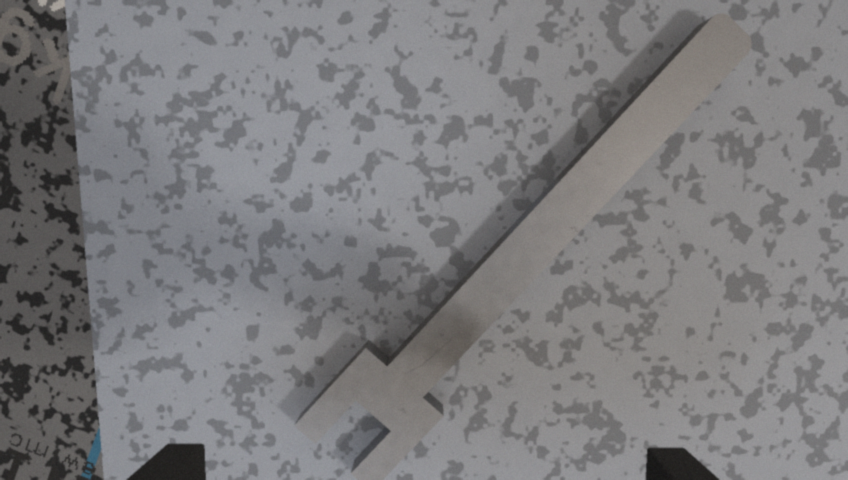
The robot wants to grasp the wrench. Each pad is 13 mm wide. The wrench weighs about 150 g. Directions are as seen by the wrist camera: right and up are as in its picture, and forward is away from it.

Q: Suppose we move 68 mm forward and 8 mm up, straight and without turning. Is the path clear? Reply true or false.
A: false

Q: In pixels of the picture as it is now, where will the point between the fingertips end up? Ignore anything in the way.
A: (425, 361)

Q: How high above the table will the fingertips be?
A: -16 mm
